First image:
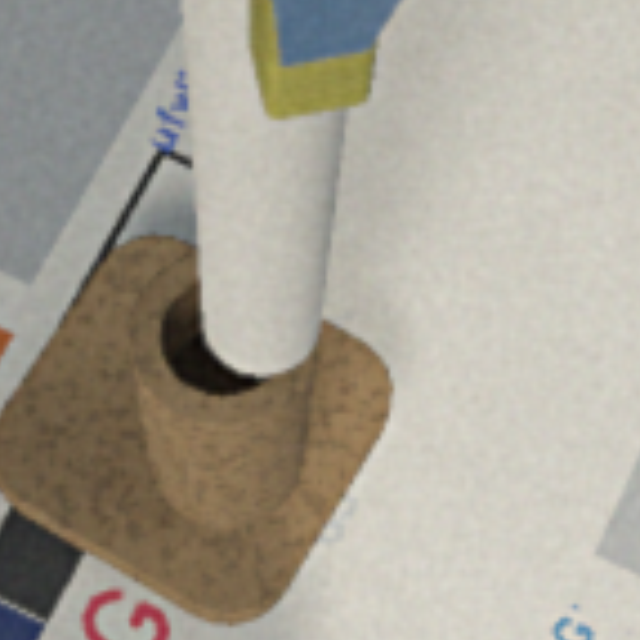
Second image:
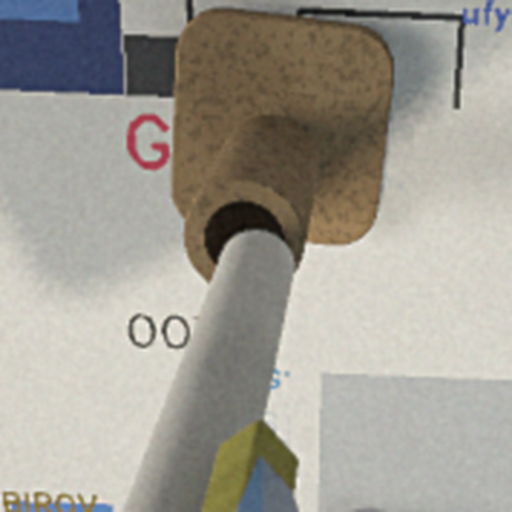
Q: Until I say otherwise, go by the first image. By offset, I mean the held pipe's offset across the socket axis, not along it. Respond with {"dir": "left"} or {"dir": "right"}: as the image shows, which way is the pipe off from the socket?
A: {"dir": "right"}
